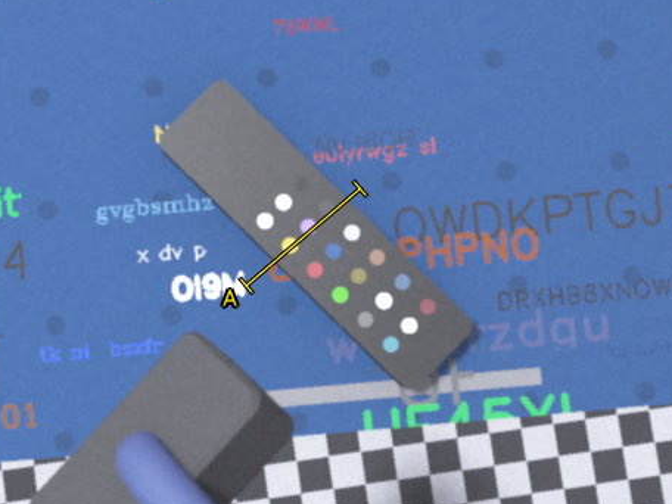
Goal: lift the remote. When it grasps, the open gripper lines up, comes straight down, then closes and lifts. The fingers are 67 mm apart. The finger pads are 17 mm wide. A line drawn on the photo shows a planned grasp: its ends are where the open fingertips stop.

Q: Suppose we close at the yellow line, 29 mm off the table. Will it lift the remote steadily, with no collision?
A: No
